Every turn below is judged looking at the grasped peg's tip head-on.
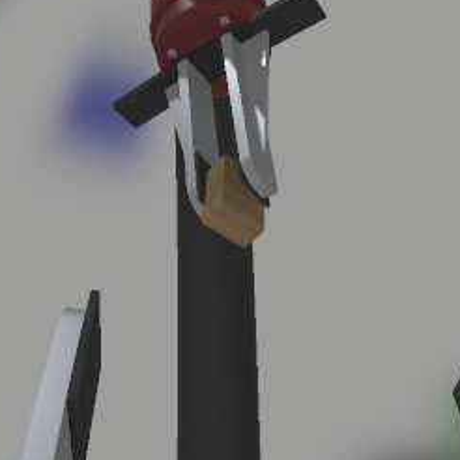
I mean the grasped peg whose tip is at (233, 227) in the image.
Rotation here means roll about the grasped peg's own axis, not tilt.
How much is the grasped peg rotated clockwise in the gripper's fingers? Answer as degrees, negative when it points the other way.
-18.0

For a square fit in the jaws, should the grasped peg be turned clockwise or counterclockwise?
clockwise
